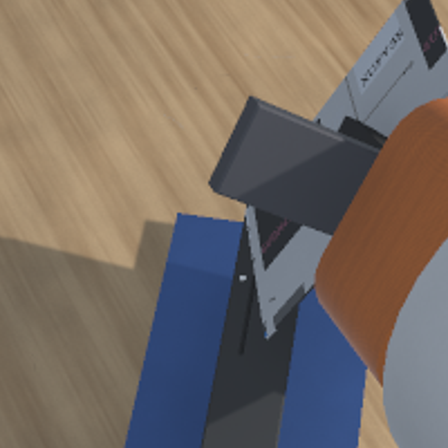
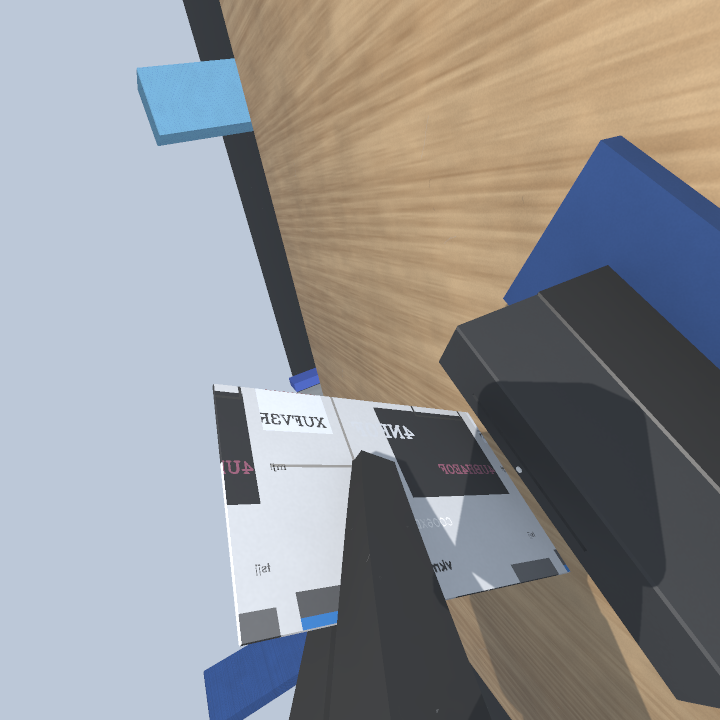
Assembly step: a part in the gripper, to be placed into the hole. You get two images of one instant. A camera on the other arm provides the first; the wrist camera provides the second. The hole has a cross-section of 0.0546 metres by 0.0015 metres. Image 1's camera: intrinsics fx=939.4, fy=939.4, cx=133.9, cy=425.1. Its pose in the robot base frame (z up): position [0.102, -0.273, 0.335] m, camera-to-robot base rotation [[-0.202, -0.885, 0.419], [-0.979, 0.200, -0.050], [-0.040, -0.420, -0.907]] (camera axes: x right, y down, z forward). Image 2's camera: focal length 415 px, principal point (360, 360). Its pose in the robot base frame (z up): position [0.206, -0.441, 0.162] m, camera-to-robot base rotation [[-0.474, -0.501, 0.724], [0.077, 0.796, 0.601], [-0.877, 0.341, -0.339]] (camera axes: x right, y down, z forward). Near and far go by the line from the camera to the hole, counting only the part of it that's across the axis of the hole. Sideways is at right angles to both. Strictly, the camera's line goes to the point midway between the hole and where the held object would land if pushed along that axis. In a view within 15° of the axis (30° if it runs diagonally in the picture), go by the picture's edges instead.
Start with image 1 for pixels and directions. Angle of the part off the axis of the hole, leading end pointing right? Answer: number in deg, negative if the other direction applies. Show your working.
Leading end at (255, 272)
50 mm back along its center line: (354, 150)
If it were straight, that would be at (270, 162)
The difference has a component of 83.8 px right
At about 3.84 px/mm, that's 83.8 / 3.84 = 21.8 mm
Its back end leans asin(21.8 / 50) = 26° that way, so its leading end points left
Final answer: -26
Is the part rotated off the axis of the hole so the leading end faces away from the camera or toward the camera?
toward
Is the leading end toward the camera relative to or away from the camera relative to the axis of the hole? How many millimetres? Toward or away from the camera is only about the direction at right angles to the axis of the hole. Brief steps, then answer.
Image 1: leading end at (255, 272), hole at (254, 280)
Image 2: leading end at (511, 481), hole at (524, 465)
Let g be the gap along the axis, d the offset away from image 1's camera, and s the offset to the right in image 1
s ≈ 0.1 mm
In image 1 it looks 2.4 mm out along the axis: 0.56 g + 0.83 d = 2.4
In image 2 it looks 5.8 mm out along the axis: 0.84 g + 0.05 d - 0.54 s = 5.8
Solving: g = 7.1 mm, d = -1.9 mm
Final answer: 1.9 mm toward
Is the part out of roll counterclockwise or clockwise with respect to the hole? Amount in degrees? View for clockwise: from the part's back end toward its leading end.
12° counterclockwise
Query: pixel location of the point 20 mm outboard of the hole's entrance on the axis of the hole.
(259, 242)
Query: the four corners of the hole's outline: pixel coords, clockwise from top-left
(263, 212), (268, 212), (243, 353), (238, 352)
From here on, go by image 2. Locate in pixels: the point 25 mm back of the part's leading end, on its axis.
(451, 482)
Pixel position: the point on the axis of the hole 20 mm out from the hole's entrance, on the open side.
(473, 495)
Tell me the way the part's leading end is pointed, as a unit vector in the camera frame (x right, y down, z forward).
[0.83, 0.15, 0.53]
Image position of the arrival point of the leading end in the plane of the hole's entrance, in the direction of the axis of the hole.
(528, 471)
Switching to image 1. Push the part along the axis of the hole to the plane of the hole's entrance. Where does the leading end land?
(253, 285)
